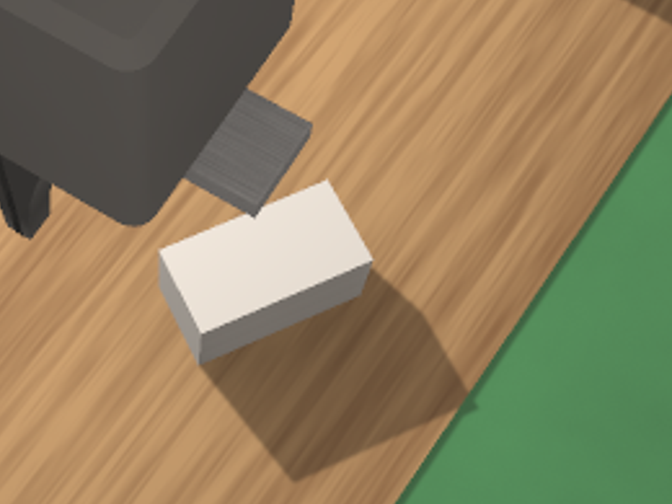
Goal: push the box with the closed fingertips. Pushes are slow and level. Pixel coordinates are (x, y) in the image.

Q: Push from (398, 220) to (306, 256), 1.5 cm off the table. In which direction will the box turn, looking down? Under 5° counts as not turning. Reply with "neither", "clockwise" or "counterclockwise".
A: neither
